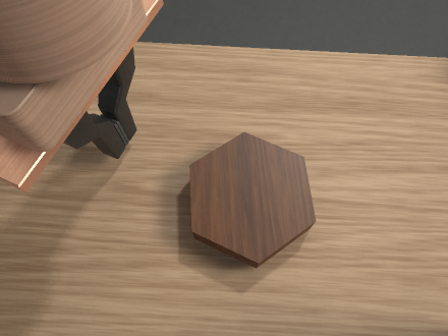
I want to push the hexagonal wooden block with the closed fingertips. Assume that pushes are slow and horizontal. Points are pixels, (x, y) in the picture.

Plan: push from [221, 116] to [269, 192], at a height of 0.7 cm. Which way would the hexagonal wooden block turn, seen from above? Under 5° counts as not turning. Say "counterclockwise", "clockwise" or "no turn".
clockwise
